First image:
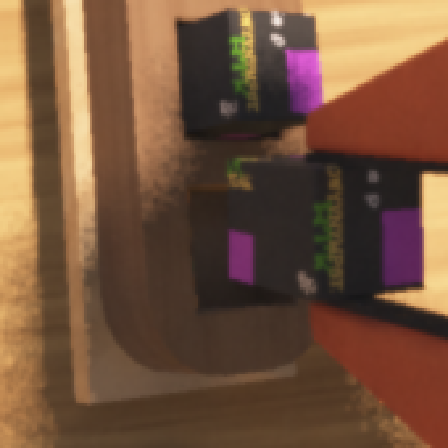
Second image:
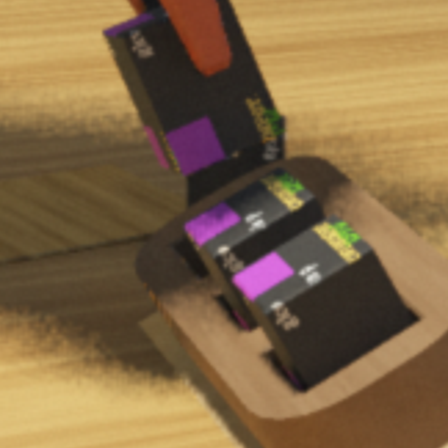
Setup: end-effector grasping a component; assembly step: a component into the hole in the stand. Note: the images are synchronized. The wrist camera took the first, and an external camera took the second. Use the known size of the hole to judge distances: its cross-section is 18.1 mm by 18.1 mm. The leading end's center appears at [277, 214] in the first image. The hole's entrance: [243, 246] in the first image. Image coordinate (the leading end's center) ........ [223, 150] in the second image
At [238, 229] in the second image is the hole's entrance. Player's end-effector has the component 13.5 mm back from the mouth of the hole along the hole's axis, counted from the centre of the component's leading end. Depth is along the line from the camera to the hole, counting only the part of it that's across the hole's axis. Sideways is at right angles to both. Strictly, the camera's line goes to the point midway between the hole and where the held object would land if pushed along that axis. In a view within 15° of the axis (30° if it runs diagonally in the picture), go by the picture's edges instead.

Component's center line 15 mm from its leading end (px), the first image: [338, 224]
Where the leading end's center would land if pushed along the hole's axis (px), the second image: [266, 223]

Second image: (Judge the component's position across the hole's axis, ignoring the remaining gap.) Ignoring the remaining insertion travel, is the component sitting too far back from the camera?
No.

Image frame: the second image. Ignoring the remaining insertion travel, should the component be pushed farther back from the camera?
Yes.
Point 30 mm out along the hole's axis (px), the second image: [140, 63]
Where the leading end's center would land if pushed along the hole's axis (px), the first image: [221, 220]

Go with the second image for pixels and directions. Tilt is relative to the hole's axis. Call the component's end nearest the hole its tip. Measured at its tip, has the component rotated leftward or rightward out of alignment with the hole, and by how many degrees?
Leftward, 6°

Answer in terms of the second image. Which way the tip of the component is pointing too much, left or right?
It points too much to the left.
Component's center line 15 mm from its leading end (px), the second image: [183, 57]

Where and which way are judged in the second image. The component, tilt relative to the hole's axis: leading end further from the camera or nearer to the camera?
Nearer

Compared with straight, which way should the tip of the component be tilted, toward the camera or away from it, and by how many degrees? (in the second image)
Away from the camera, 10°
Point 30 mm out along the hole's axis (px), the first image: [382, 235]

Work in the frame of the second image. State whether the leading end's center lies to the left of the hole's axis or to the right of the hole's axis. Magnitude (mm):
4.1 mm right
